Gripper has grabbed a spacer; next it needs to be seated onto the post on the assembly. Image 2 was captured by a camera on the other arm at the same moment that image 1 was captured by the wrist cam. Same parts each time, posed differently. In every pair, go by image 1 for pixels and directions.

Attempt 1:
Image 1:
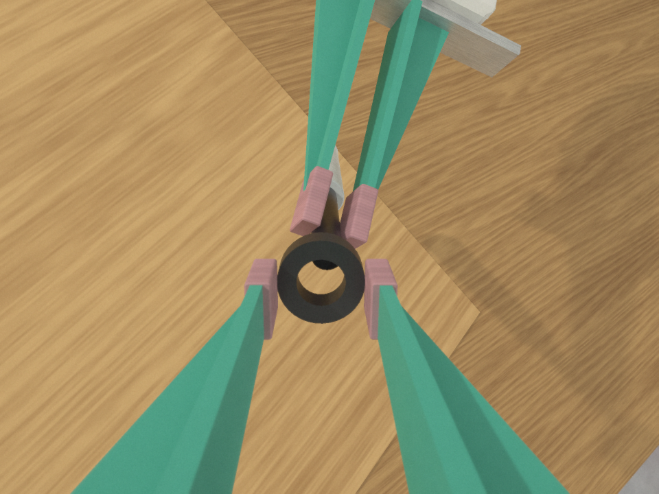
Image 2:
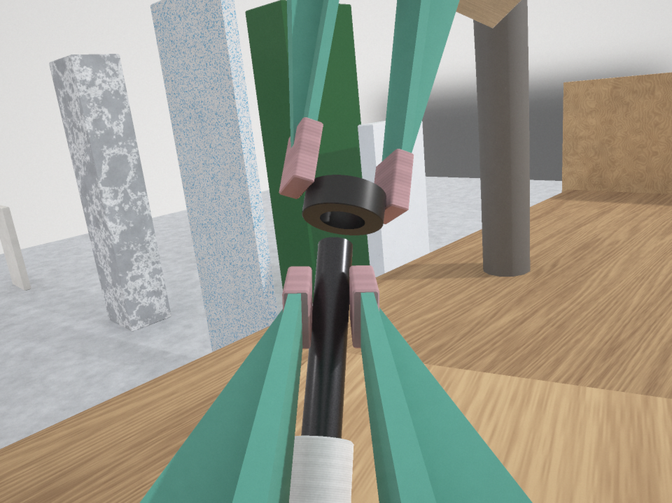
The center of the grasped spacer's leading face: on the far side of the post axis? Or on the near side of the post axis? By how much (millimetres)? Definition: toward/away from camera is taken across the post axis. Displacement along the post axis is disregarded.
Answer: 1.1 mm to the far side
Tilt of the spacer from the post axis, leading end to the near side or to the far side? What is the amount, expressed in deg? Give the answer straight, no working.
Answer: 8° to the far side
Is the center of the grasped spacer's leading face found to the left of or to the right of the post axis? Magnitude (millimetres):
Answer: 2.4 mm left
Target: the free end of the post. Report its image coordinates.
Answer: x=327, y=255
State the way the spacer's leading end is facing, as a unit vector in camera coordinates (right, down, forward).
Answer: [-0.01, -0.28, 0.96]

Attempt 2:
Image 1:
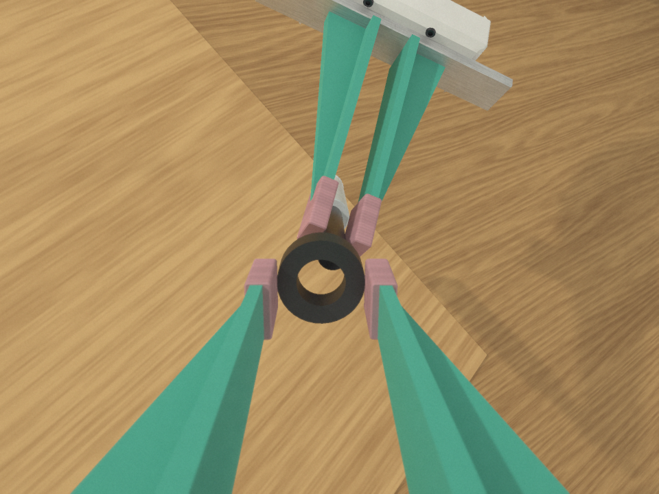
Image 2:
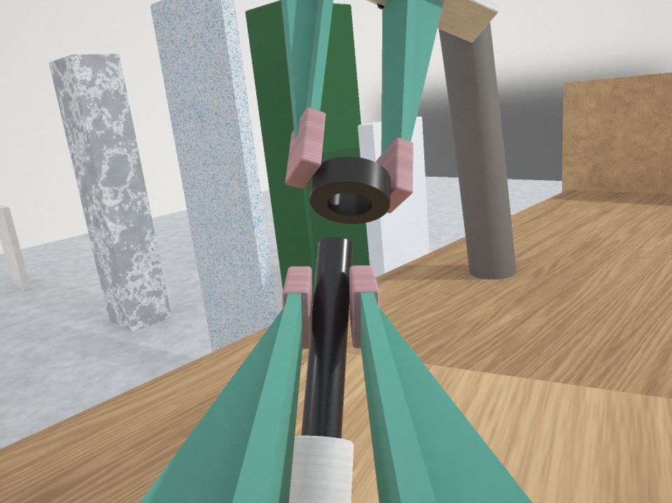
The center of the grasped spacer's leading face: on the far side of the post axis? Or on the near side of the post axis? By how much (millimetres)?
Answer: 0.4 mm to the far side
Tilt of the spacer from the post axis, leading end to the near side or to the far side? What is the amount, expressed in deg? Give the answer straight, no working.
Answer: 0°
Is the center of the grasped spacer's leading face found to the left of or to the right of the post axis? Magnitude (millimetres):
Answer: 4.4 mm left
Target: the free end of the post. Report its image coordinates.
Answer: x=332, y=255
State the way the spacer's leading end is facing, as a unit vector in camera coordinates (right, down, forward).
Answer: [-0.01, -0.28, 0.96]

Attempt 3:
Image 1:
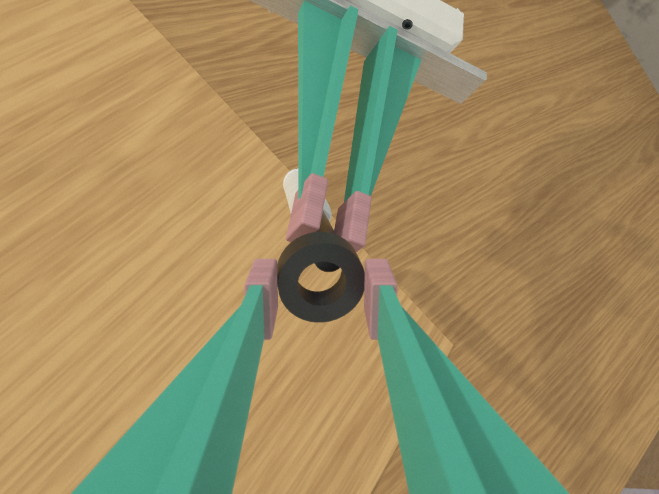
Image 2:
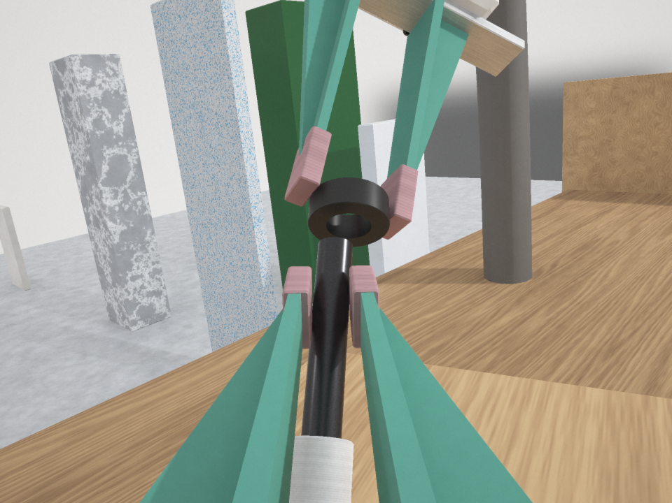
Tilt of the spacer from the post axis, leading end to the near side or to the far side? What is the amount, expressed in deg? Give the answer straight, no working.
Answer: 5° to the near side
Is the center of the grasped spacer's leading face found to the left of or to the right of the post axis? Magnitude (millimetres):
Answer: 5.3 mm left
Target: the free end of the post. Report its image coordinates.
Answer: x=329, y=256
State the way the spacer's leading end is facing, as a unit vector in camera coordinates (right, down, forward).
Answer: [-0.13, -0.38, 0.92]
